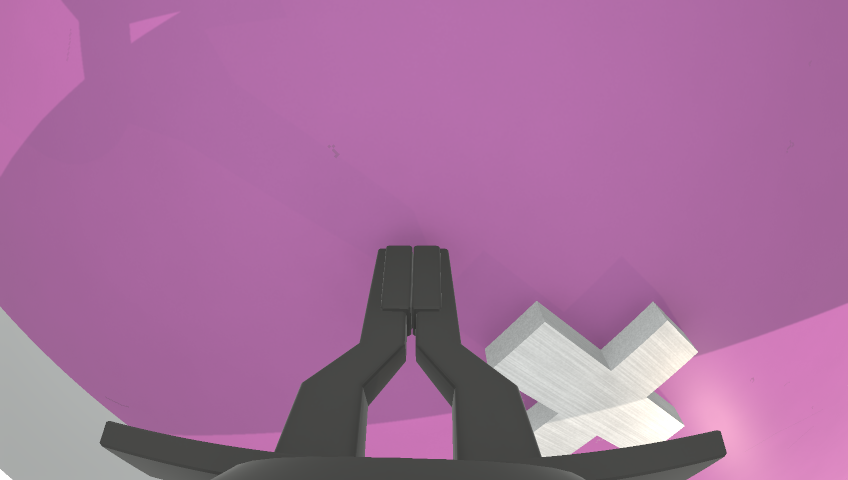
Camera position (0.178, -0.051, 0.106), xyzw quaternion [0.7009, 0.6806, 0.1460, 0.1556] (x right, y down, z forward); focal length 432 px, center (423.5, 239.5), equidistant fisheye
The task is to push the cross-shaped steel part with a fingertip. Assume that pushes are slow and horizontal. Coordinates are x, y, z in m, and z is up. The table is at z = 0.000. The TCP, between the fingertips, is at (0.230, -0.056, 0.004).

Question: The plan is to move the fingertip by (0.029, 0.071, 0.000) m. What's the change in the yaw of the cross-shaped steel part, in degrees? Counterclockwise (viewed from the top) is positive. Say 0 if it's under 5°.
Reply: -36

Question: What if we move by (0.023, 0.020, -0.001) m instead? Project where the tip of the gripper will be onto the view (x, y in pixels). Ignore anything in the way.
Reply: (483, 325)

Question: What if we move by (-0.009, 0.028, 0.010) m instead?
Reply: (527, 243)

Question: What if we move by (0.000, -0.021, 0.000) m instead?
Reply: (335, 262)

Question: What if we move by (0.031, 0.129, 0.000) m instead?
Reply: (762, 321)
